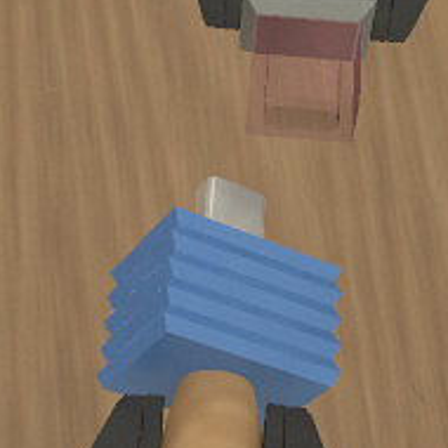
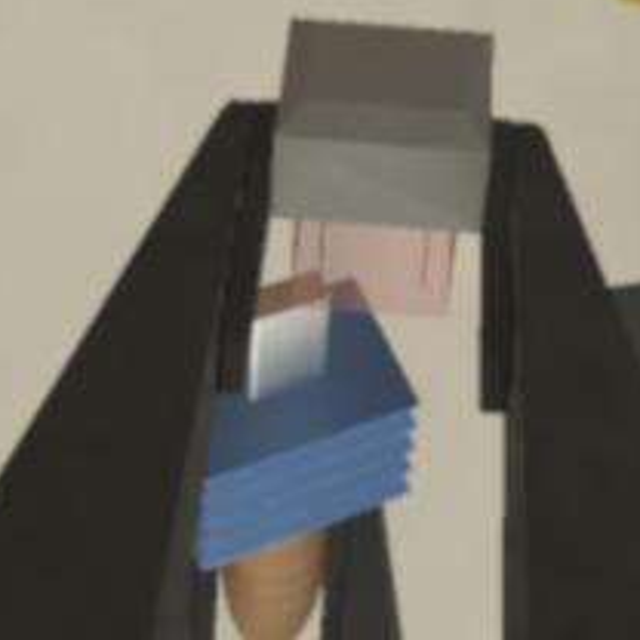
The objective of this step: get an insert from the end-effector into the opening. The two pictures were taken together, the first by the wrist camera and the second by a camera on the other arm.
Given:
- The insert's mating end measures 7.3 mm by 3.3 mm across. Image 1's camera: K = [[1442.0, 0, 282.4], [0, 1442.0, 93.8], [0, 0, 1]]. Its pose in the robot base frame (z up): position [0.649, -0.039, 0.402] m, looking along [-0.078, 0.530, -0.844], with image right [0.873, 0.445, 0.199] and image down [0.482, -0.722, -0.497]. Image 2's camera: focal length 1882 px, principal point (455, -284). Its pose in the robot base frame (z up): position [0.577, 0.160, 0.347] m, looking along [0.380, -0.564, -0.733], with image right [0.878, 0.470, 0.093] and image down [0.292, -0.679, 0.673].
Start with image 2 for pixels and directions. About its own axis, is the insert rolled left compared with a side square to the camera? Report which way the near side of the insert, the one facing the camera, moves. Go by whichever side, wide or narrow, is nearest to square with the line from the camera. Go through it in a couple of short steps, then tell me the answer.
Across its tip, its midline runs from (243, 308) to (326, 282)
Square to the camera, that would run from (240, 294) to (329, 296)
So it's rolled about 23° right
Answer: No
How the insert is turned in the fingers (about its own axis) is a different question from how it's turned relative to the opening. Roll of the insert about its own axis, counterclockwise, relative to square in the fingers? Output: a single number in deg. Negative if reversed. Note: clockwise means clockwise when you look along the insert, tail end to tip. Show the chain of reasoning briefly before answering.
Across its tip, its midline runs from (243, 308) to (326, 282)
Square in the fingers, that would run from (241, 291) to (329, 298)
So it's rolled about 27° clockwise
Answer: -27
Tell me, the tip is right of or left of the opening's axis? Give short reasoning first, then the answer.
Tip at (285, 295), opening at (372, 268)
Gap along the axis ≈ 8.4 mm
Pushed straight in, it lands at (287, 233)
Its miss has a component of 86.8 px left
Scale that way ≈ 12.65 px/mm
Offset = 86.8 / 12.65 = 6.9 mm
Answer: Left
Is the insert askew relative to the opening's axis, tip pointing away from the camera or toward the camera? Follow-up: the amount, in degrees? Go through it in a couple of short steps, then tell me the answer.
Tip at (285, 295)
30 mm back along its center line: (275, 513)
If it were straight, that would be at (278, 487)
The difference has a component of 27.3 px toward the camera
At about 10.36 px/mm, that's 27.3 / 10.36 = 2.6 mm
Its tail end leans asin(2.6 / 30) = 5° that way, so its tip points away from the camera
Answer: 5 degrees away
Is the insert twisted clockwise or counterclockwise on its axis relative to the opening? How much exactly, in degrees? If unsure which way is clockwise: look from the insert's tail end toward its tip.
27 degrees clockwise
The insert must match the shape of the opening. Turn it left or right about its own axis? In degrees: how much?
27 degrees left
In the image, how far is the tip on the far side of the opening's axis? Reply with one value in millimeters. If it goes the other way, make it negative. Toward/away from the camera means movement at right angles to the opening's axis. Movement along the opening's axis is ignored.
+3.0
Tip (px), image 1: (231, 192)
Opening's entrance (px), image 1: (301, 118)
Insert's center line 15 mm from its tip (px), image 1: (222, 312)
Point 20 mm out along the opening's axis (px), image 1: (293, 281)
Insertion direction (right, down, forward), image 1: [0.05, -0.82, 0.57]
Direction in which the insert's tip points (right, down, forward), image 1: [0.04, -0.77, 0.64]
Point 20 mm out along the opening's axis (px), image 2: (360, 409)
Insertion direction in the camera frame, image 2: [0.08, -0.78, -0.62]
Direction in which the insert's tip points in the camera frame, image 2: [0.08, -0.83, -0.55]
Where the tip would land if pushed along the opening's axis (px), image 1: (237, 127)
